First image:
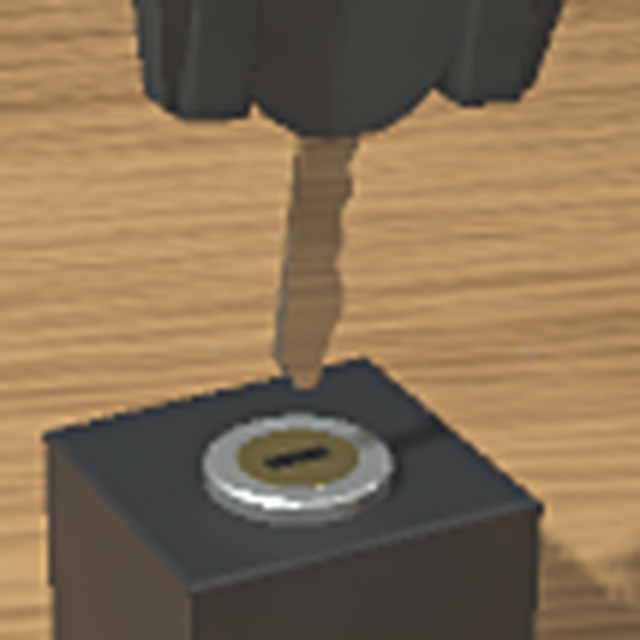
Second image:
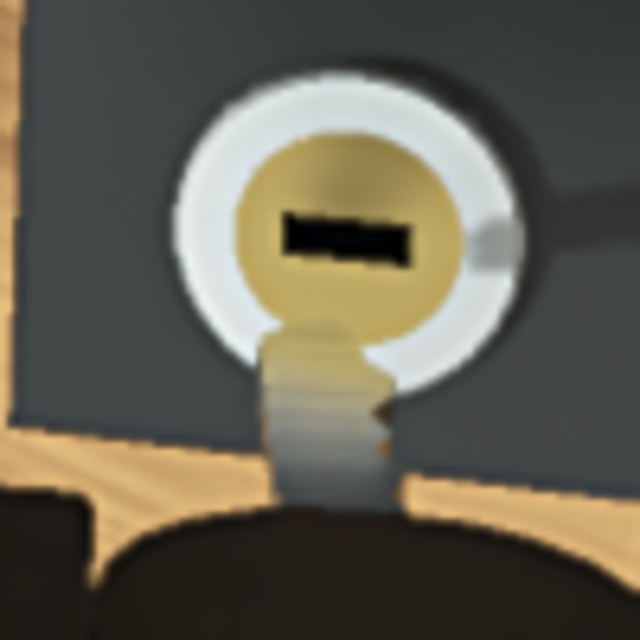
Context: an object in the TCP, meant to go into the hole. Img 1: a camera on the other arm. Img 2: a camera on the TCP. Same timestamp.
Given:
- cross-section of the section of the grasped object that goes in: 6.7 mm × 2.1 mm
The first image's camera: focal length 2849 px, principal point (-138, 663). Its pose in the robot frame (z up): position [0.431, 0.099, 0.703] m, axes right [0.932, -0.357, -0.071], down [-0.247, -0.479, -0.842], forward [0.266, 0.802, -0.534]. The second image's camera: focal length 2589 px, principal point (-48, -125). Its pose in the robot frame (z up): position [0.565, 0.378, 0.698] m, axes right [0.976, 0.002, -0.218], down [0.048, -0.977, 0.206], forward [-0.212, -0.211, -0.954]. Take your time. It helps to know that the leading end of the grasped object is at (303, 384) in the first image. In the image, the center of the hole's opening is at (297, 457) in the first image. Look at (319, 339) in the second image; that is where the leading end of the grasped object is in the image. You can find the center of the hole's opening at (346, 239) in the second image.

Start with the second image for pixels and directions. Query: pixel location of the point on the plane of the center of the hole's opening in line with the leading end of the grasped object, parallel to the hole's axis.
(333, 274)
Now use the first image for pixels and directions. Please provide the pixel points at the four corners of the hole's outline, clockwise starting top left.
(260, 460), (323, 445), (335, 455), (272, 470)
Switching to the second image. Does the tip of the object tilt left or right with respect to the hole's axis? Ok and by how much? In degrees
8° left
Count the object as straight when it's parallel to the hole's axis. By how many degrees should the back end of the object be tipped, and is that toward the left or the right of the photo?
8°, toward the left.
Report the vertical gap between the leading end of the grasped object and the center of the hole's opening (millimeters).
9.6
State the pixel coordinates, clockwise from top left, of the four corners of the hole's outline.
(282, 211), (414, 224), (411, 268), (280, 255)
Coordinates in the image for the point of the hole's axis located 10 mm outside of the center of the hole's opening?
(333, 305)
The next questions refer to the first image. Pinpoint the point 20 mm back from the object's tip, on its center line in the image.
(326, 191)
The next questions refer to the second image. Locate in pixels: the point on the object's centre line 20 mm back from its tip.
(347, 490)
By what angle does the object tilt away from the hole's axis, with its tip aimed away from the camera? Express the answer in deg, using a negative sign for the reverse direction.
4
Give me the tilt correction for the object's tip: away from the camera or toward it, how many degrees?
Toward the camera, 4°
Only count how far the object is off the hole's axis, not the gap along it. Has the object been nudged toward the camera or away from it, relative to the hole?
Away from it
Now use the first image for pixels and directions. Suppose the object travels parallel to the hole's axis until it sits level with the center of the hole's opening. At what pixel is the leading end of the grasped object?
(301, 467)
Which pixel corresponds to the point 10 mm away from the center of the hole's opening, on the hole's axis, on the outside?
(299, 370)
